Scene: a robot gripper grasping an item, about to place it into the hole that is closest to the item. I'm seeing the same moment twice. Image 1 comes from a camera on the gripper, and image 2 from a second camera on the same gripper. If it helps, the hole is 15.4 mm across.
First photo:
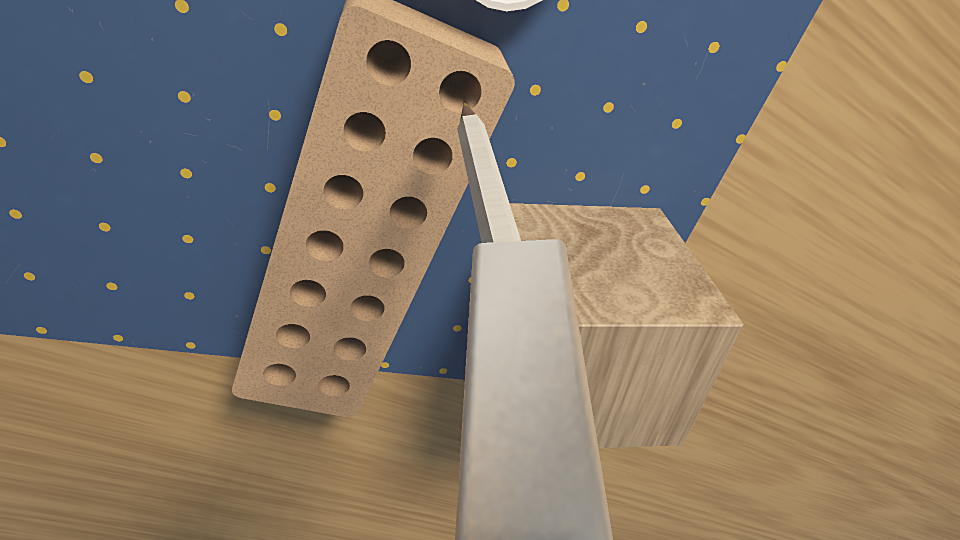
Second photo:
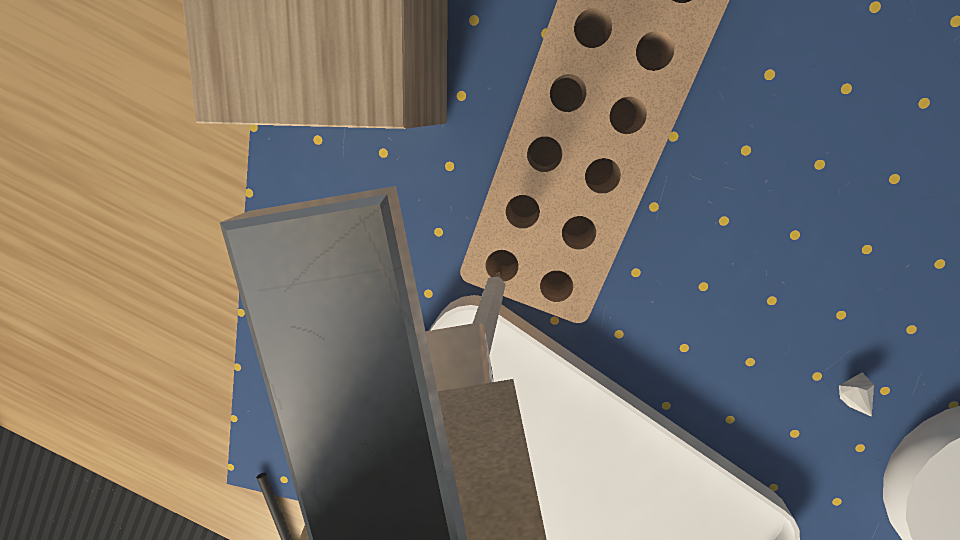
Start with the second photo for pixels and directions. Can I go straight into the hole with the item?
Yes. It's lined up and straight, so slide it straight in.
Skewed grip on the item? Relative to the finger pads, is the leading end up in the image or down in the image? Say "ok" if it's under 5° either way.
ok
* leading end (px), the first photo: (464, 104)
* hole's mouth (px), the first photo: (460, 92)
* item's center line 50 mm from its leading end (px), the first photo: (482, 169)
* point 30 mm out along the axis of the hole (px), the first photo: (468, 124)
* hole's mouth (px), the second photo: (501, 265)
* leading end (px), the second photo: (499, 272)
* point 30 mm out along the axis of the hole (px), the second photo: (496, 284)
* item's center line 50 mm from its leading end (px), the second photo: (488, 310)
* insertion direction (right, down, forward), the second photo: [0.11, -0.27, 0.96]
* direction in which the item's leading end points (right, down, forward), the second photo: [0.11, -0.27, 0.96]
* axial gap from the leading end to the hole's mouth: 12 mm
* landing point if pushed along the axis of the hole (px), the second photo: (501, 265)
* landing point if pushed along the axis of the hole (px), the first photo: (461, 92)
